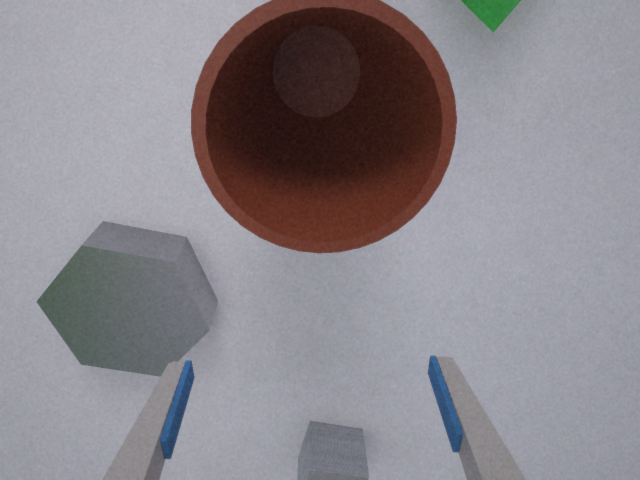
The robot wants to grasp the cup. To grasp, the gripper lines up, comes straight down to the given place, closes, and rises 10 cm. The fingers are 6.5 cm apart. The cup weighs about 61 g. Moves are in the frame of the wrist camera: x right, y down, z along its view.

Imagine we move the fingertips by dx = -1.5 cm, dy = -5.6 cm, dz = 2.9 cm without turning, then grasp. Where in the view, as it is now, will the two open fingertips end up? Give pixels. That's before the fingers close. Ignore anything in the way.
(170, 178) and (363, 175)

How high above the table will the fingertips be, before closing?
7.0 cm

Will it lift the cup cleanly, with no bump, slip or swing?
No.

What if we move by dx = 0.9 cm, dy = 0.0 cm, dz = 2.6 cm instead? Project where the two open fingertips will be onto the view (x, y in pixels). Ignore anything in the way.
(241, 347) and (437, 343)

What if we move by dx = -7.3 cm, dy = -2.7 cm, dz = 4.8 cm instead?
(32, 262) and (206, 260)

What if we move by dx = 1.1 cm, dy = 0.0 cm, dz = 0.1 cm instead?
(235, 367) and (468, 362)

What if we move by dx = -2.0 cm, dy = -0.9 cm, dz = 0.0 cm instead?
(118, 336) and (354, 332)

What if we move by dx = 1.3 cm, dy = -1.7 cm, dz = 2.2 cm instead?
(250, 296) and (451, 292)

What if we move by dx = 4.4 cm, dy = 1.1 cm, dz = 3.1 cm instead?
(347, 375) and (536, 371)

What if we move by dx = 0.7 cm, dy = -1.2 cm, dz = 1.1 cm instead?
(225, 317) and (442, 313)

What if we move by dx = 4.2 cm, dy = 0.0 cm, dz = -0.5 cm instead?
(348, 373) and (591, 368)
